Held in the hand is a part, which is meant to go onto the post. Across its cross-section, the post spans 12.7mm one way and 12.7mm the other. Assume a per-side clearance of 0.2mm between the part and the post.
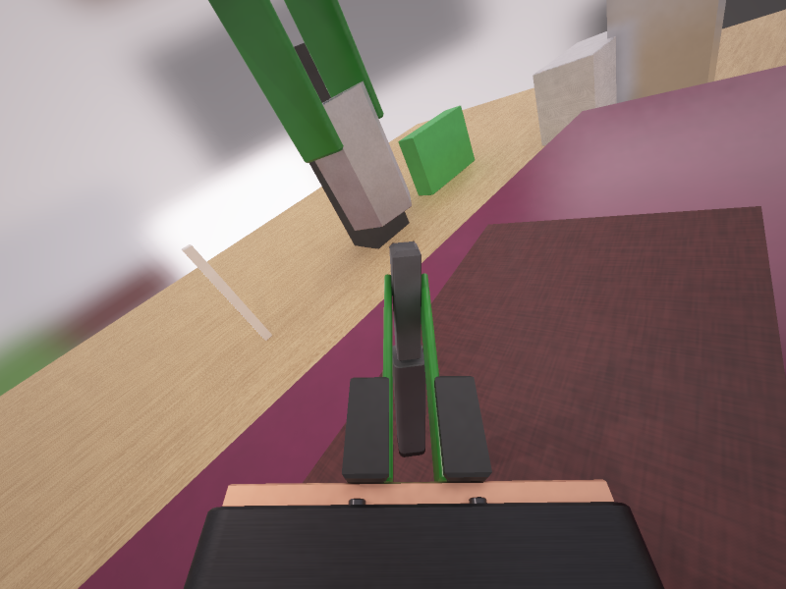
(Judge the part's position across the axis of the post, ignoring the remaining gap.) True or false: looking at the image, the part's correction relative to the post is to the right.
True
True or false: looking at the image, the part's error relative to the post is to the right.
False
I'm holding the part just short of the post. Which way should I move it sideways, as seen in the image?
Right.
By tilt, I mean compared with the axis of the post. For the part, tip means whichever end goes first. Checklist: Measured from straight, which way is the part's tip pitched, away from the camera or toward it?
The tip is pitched 4.6° away from the camera.
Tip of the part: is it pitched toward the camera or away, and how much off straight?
Away, 4.6°
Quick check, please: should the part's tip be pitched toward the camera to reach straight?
Yes
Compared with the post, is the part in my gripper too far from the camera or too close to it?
It's too far from the camera.
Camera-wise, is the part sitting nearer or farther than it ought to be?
farther
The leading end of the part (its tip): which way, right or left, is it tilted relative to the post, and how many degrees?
Right, 21.3°
